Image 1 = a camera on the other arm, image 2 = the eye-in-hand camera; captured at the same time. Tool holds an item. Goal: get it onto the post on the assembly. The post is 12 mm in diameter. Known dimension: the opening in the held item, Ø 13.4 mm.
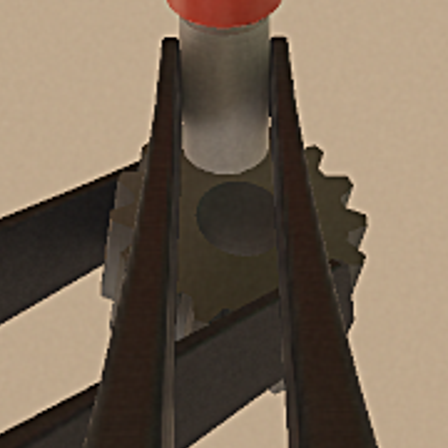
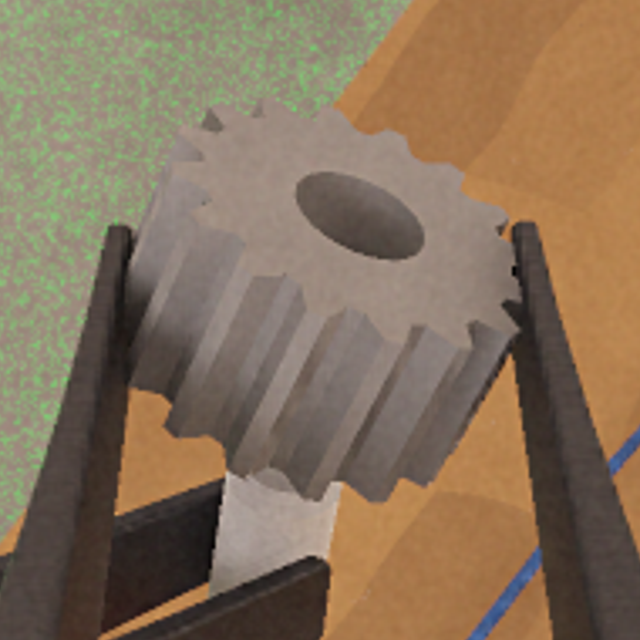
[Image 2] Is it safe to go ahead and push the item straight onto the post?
No. Tilt the item's rear end 14 degrees left, pivoting on its leading end. Move the item 2 mm right and 1 mm toward the camera. Then push it straight on.
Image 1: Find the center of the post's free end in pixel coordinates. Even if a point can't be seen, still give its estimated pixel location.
(226, 155)
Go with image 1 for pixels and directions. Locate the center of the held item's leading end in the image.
(241, 217)
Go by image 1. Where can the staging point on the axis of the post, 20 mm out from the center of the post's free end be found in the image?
(227, 256)
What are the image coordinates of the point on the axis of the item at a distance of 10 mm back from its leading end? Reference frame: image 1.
(231, 256)
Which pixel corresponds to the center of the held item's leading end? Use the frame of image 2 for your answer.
(284, 368)
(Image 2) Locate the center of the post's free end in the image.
(286, 466)
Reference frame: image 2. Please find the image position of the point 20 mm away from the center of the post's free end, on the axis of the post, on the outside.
(314, 309)
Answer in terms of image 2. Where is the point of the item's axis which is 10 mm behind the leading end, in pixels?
(322, 292)
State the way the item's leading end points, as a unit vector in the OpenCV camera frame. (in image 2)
[-0.38, 0.77, 0.51]
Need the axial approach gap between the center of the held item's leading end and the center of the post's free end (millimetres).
11
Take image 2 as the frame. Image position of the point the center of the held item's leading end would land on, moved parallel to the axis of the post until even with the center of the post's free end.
(269, 455)
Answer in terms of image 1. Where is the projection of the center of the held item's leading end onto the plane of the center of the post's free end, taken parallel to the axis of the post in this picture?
(241, 158)
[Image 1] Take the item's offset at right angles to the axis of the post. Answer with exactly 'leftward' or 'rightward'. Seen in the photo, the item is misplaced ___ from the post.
rightward
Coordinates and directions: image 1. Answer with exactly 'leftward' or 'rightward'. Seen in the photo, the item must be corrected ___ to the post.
leftward
